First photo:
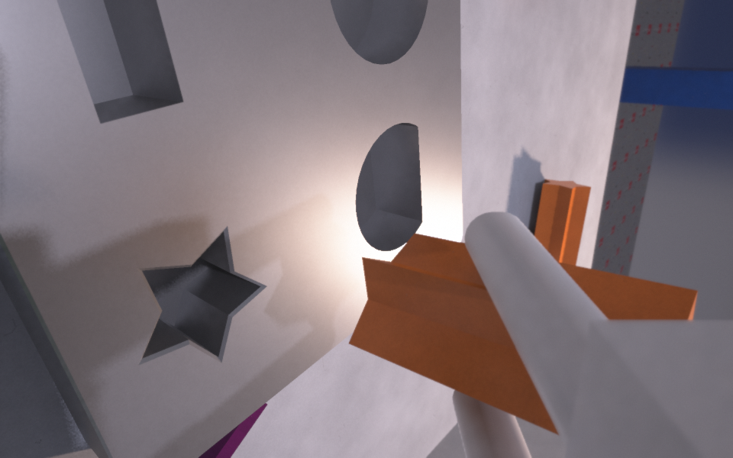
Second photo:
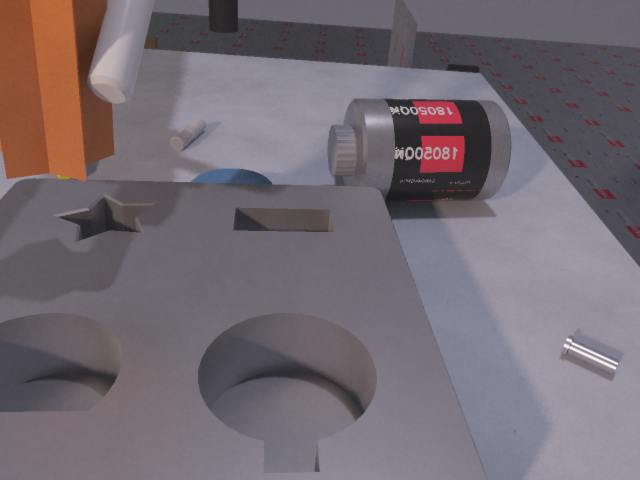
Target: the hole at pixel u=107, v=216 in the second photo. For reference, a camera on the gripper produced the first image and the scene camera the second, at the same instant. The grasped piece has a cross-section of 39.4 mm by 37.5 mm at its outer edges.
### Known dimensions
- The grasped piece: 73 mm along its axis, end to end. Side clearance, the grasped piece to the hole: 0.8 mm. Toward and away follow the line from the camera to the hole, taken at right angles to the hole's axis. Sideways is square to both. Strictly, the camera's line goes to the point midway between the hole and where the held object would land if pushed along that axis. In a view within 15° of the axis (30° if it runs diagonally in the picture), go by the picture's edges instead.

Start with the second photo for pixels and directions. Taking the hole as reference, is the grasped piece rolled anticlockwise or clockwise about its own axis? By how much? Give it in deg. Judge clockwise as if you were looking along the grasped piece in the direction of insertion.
clockwise, 9°
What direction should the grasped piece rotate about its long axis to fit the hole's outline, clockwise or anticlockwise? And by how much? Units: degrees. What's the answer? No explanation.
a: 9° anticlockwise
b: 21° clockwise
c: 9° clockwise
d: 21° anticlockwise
a
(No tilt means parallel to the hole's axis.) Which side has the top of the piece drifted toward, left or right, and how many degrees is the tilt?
Right, 4°
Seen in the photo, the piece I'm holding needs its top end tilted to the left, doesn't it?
Yes
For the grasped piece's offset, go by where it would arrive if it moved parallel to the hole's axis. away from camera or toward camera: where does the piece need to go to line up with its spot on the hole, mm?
away from camera, 34 mm
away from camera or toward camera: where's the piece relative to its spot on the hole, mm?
toward camera, 34 mm
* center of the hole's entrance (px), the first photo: (202, 302)
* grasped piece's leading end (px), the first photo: (392, 296)
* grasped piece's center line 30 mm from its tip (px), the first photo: (482, 325)
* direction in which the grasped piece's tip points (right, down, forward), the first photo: [-0.74, -0.16, 0.65]
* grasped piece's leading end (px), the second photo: (55, 159)
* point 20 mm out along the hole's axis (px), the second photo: (100, 176)
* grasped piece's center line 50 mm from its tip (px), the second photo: (39, 13)
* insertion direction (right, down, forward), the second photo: [-0.06, 0.85, 0.52]
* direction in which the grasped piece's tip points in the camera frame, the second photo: [-0.14, 0.85, 0.51]
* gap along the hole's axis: 44 mm
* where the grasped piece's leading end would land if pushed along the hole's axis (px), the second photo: (75, 260)
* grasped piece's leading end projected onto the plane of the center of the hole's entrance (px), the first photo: (295, 257)
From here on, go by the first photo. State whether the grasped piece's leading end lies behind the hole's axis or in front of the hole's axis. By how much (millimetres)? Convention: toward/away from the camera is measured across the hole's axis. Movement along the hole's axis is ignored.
behind, 27 mm
